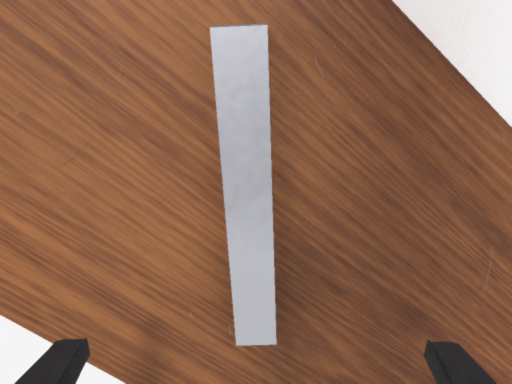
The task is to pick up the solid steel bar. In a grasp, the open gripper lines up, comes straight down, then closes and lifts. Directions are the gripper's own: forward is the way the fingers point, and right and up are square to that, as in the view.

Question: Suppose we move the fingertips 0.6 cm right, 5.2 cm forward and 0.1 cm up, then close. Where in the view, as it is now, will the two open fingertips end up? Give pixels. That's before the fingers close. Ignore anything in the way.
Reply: (156, 238) and (389, 240)

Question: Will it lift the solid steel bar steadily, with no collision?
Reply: Yes.

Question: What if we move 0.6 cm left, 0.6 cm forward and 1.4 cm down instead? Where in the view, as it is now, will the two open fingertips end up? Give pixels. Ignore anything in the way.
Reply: (84, 364) and (387, 366)
